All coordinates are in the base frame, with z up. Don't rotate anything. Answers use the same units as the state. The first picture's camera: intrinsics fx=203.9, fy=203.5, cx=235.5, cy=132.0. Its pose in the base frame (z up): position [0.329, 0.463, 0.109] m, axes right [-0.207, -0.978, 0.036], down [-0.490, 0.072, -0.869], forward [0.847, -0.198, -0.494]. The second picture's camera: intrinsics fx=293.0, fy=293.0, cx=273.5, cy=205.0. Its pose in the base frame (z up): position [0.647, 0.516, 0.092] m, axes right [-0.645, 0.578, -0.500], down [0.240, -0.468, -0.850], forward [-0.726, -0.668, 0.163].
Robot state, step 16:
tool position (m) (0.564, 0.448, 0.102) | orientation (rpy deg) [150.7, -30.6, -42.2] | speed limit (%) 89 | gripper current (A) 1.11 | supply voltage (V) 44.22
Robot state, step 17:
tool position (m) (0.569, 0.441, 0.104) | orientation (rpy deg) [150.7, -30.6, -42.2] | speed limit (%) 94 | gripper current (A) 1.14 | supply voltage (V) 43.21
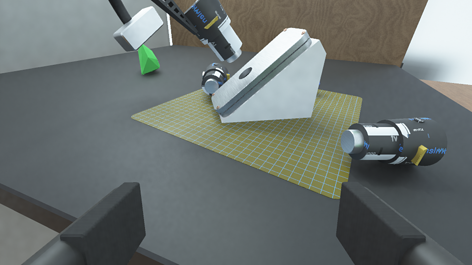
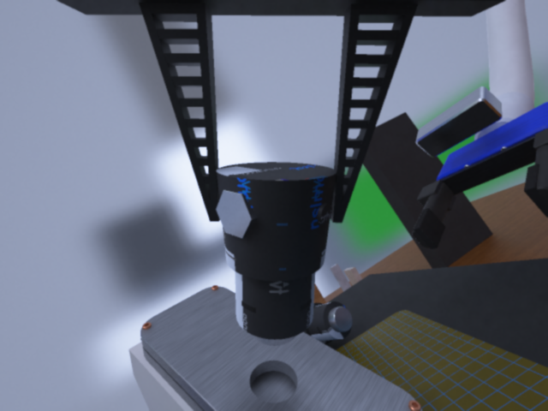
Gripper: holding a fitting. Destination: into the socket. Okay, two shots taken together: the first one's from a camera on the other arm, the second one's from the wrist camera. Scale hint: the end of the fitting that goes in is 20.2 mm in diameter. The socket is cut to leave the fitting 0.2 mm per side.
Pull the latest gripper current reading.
1.14 A

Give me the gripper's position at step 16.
(0.564, 0.448, 0.102)

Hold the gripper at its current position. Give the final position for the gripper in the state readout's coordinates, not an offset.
(0.569, 0.441, 0.104)
